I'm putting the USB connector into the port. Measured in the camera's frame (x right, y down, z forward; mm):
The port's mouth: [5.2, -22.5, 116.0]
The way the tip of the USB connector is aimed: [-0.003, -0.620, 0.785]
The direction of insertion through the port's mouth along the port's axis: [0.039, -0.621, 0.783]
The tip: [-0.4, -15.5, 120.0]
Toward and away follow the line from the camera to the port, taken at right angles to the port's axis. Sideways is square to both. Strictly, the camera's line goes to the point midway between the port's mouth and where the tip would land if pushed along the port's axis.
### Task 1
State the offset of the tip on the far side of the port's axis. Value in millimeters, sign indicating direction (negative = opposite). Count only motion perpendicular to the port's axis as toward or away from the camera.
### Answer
8.1

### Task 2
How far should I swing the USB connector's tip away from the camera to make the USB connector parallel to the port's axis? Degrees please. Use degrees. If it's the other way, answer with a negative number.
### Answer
0

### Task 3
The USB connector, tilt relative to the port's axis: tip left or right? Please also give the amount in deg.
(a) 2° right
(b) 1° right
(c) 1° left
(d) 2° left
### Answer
d

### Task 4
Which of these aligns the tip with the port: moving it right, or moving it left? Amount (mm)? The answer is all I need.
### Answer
Right, 5.3 mm
